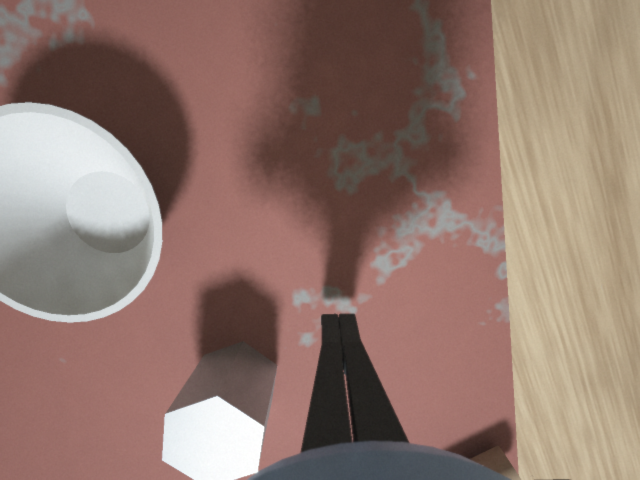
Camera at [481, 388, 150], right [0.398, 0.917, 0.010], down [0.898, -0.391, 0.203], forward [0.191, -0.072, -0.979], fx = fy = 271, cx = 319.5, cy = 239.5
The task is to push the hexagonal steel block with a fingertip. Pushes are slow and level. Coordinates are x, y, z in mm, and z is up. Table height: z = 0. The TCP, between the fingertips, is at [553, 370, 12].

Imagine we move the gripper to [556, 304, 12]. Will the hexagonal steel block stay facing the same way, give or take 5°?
No
